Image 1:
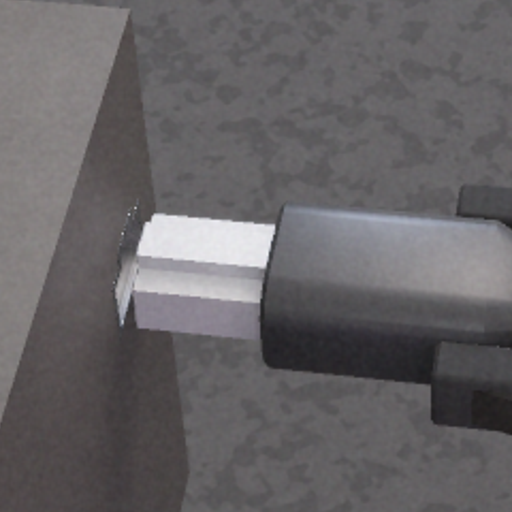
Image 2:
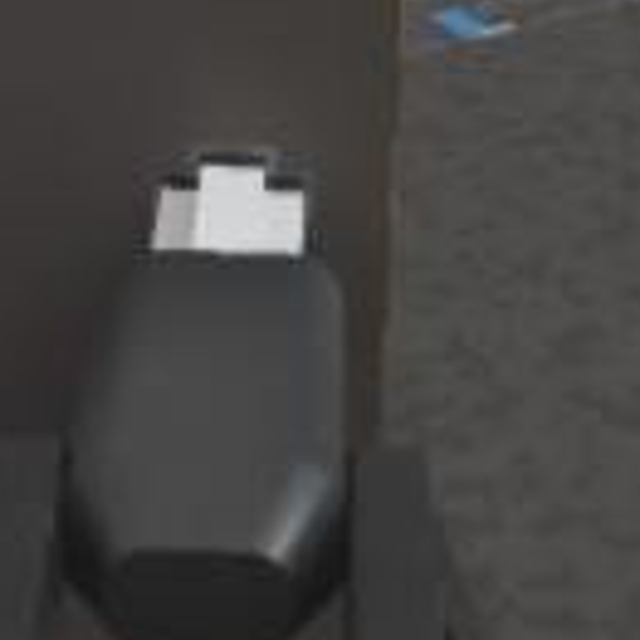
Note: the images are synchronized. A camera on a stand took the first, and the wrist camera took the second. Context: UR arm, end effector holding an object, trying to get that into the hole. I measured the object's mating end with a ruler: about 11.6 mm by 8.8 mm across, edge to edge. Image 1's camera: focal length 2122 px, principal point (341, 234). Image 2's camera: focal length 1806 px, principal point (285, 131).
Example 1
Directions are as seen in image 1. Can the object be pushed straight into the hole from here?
Yes. It's lined up and straight, so push it straight in.
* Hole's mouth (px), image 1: (129, 269)
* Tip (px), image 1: (144, 270)
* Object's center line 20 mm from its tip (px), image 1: (317, 287)
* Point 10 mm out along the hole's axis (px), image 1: (215, 278)
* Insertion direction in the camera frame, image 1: [-0.99, -0.09, 0.11]
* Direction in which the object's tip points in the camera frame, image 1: [-0.99, -0.10, 0.11]
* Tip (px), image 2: (232, 223)
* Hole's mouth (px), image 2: (232, 213)
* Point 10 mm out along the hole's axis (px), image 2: (227, 277)
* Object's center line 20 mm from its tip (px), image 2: (220, 362)
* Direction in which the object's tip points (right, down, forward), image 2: [0.02, -0.47, 0.88]
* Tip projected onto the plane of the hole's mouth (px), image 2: (233, 213)
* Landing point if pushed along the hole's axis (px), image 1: (129, 268)

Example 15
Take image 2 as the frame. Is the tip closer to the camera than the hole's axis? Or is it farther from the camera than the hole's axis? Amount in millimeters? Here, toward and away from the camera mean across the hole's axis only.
0.1 mm closer
